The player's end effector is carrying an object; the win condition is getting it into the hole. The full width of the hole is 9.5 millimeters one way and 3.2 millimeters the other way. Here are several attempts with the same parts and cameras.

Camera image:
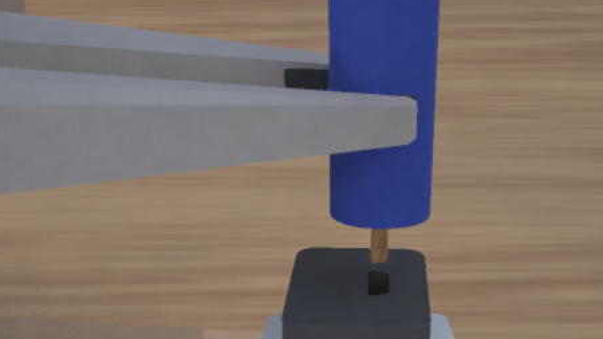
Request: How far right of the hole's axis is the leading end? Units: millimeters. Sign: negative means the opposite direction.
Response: 0.0

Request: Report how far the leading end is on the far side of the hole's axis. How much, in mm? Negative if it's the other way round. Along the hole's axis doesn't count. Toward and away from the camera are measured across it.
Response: 0.0
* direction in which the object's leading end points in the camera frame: [-0.01, 0.89, 0.45]

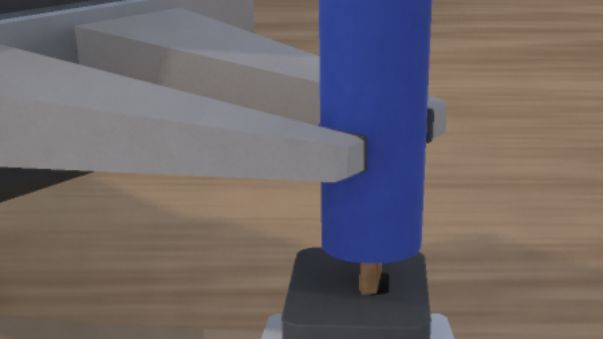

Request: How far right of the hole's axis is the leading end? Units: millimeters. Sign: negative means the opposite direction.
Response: -1.1

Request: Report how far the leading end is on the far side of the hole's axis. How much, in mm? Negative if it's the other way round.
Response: -1.0
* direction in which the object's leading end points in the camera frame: [-0.01, 0.89, 0.46]

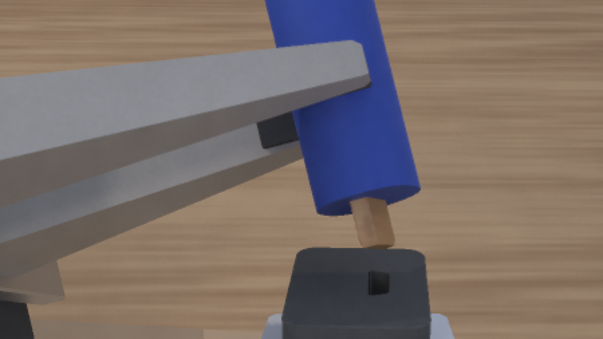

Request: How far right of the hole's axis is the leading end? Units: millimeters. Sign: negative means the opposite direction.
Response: 0.2

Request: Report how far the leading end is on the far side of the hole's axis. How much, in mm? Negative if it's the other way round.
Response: -4.1
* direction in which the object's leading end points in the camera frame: [0.24, 0.97, -0.03]

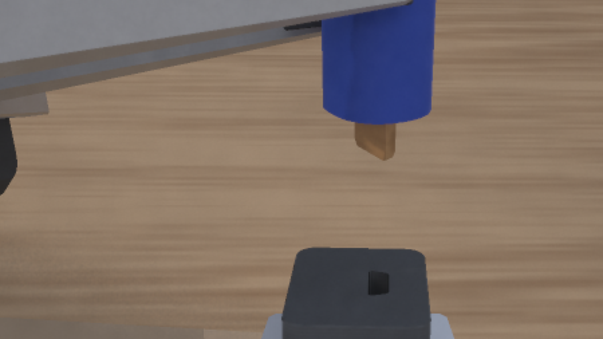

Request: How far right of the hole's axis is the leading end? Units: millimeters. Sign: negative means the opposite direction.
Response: -0.8

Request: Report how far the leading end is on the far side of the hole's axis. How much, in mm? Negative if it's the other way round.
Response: 6.4
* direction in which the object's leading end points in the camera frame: [0.00, 0.86, 0.51]
